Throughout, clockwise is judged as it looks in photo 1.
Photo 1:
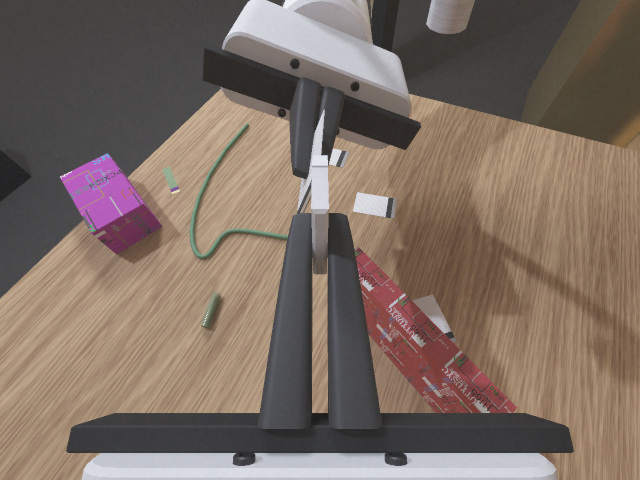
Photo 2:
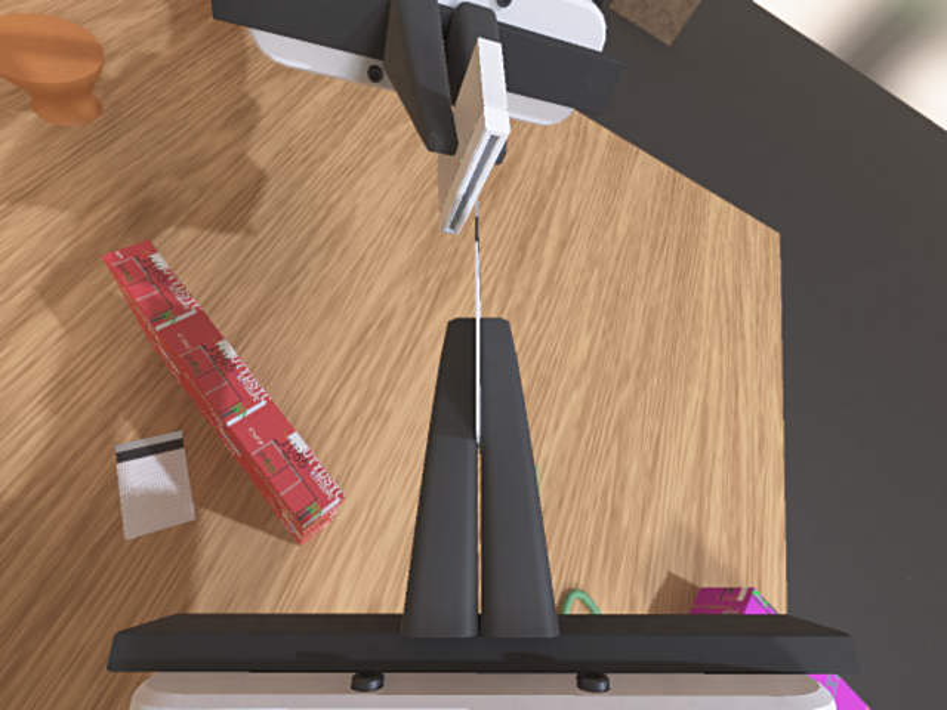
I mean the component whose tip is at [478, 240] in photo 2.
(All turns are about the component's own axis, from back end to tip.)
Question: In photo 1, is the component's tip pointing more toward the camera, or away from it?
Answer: Toward
